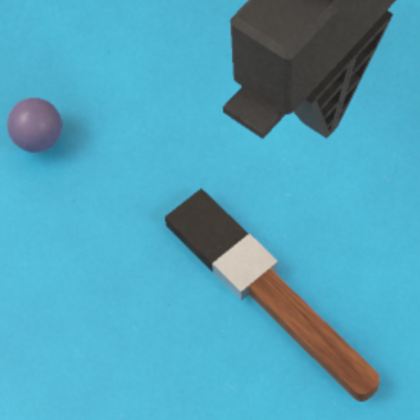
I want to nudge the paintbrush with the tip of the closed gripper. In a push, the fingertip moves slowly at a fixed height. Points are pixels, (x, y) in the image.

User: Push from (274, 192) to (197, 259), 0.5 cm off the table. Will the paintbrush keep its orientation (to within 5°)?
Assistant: No
